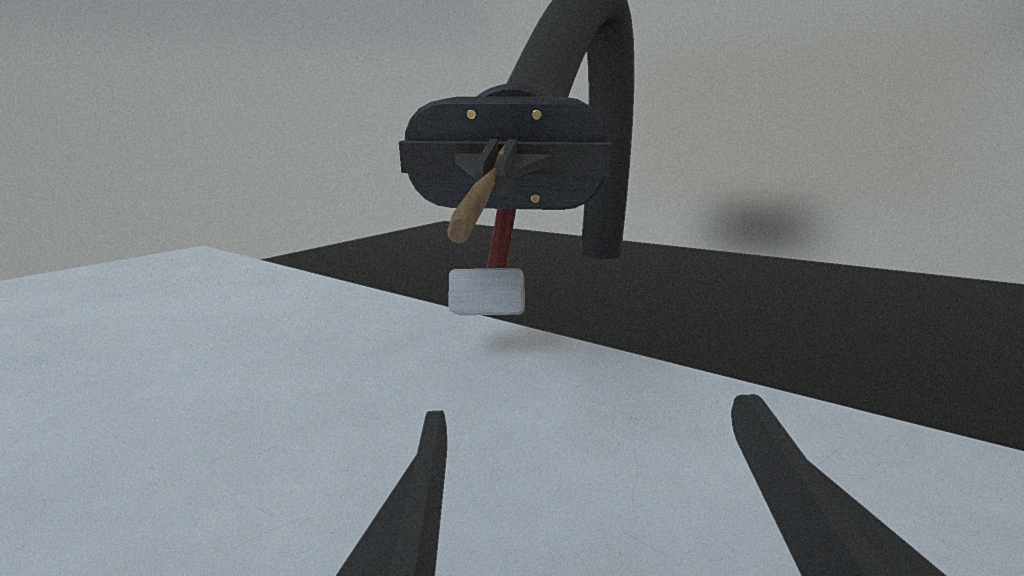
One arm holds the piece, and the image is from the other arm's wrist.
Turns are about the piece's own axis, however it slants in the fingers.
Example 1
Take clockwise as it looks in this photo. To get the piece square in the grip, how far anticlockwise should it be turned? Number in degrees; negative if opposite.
19
